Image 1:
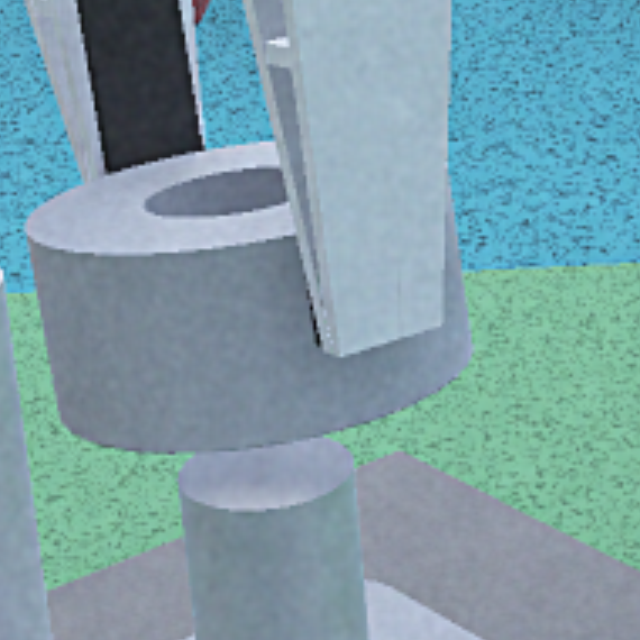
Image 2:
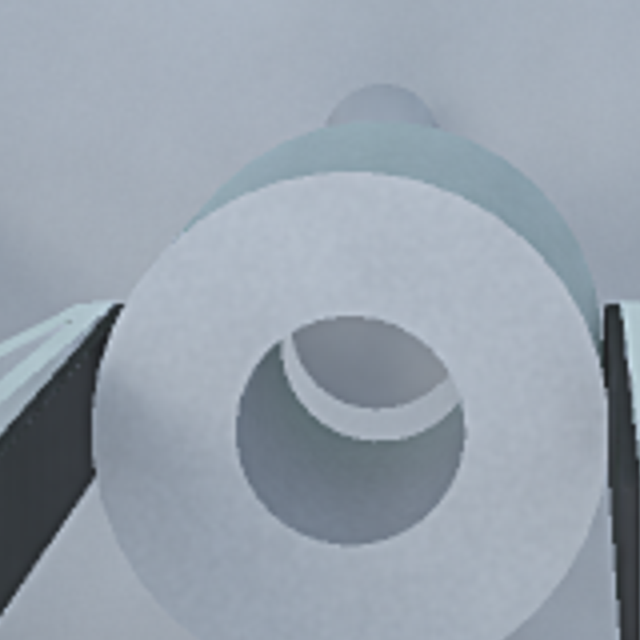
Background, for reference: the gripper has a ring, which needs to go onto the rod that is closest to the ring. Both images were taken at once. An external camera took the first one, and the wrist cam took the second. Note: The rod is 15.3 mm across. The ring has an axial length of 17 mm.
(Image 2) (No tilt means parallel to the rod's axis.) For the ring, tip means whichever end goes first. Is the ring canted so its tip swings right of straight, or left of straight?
Right

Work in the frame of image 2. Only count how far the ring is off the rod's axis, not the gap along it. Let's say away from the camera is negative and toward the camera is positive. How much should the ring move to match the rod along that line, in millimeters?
-1.0 mm

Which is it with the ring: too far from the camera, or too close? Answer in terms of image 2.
Too close to the camera, 1.0 mm.
